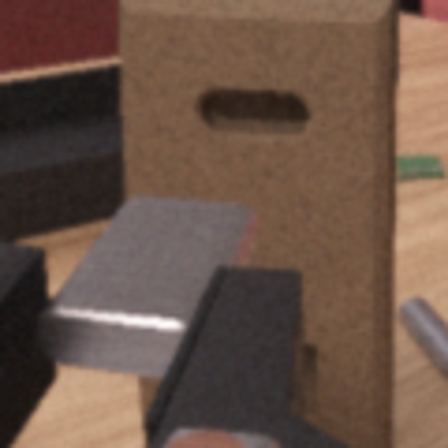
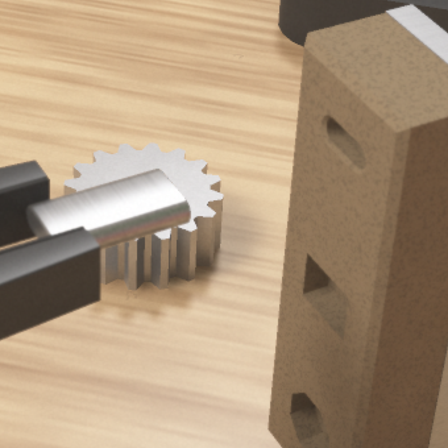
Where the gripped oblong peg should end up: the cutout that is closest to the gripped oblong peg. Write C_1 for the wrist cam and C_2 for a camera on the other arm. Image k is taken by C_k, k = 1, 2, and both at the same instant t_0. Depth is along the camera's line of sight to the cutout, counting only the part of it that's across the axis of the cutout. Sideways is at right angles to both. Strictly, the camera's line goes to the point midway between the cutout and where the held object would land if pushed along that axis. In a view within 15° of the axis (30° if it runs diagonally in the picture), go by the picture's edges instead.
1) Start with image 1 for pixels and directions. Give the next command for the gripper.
It's lined up and straight, so slide it straight in.
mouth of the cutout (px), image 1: x=253, y=115
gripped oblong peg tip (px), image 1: x=190, y=223
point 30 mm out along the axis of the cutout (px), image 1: x=210, y=188
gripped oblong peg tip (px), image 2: x=173, y=195
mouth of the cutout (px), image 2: x=343, y=144
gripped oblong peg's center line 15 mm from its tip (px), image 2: x=106, y=215
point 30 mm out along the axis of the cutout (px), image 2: x=220, y=181
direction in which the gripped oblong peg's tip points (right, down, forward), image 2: [0.86, -0.26, 0.44]
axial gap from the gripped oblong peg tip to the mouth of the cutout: 40.9 mm
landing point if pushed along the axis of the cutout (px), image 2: x=343, y=144
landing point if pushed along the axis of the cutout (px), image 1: x=253, y=115
